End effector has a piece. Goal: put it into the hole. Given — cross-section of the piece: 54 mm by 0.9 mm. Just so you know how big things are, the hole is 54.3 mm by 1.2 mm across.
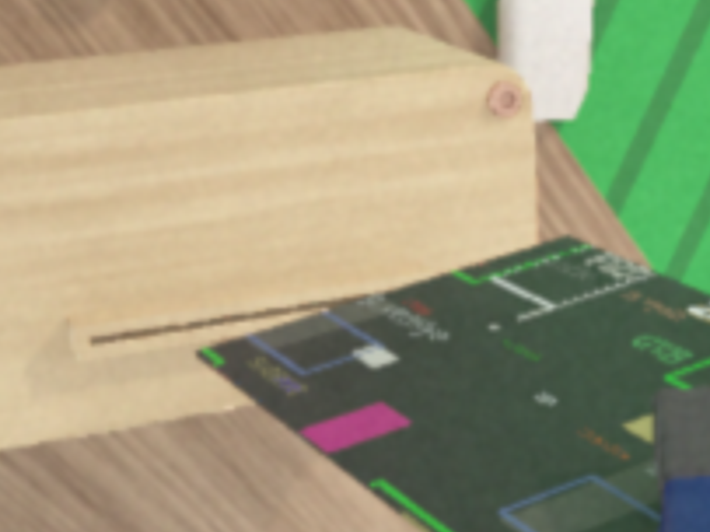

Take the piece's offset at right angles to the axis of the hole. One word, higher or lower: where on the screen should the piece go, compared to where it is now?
lower

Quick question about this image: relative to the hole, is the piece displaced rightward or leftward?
It's displaced rightward.

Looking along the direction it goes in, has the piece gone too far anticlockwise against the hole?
Yes

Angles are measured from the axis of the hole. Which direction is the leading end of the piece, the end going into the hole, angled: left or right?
left
